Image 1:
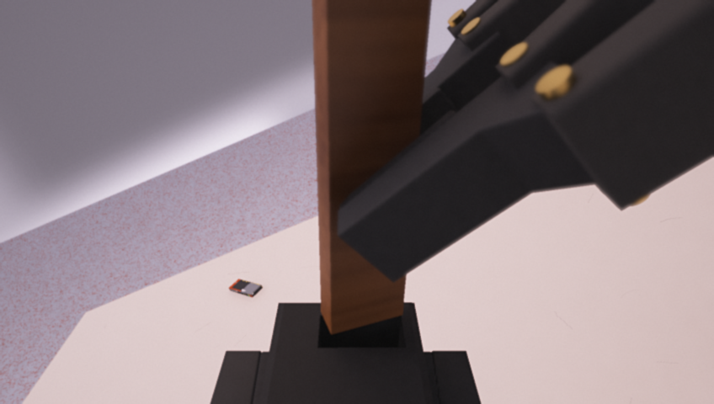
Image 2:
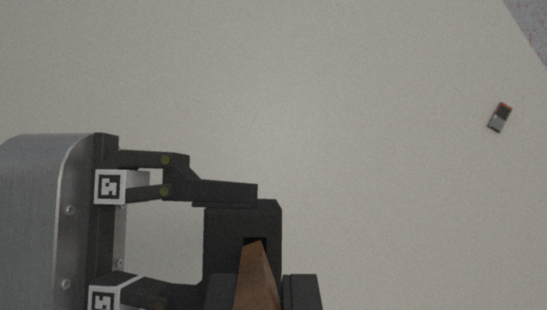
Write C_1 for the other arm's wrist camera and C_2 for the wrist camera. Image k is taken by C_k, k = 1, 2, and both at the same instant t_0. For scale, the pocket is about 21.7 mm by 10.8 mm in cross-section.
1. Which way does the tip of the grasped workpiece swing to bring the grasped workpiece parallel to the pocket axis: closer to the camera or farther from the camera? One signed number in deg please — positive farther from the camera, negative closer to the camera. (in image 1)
2
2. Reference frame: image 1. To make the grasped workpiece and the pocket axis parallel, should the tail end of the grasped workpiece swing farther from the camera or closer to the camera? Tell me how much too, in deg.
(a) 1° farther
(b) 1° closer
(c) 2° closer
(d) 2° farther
c
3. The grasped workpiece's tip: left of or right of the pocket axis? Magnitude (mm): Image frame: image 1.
0.0 mm
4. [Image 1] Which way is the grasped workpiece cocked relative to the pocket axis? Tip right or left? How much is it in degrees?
0°
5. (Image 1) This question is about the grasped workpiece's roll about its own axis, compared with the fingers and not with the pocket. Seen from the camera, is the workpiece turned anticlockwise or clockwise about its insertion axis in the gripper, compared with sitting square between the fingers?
Anticlockwise
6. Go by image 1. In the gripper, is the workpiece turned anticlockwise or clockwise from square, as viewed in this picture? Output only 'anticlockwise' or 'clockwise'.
anticlockwise
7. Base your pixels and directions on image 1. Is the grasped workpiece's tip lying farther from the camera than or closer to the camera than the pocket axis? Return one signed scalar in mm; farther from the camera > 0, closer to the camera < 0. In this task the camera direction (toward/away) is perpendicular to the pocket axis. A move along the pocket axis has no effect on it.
2.1
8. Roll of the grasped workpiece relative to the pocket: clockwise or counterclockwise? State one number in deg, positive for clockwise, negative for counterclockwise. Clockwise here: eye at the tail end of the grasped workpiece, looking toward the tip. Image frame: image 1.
-20
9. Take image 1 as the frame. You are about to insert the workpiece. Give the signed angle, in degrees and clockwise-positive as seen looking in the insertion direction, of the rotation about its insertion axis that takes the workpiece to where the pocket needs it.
+20°
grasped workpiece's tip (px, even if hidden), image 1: [361, 315]
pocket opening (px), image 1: [361, 330]
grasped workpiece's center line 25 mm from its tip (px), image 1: [364, 233]
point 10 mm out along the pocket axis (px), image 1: [362, 301]
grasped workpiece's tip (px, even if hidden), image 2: [258, 263]
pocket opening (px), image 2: [254, 261]
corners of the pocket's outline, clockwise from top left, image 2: [242, 237], [266, 237], [266, 286], [241, 286]
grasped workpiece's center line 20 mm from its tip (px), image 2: [259, 277]
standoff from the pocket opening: 3.3 mm
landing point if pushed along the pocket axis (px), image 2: [259, 262]
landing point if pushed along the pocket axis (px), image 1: [361, 324]
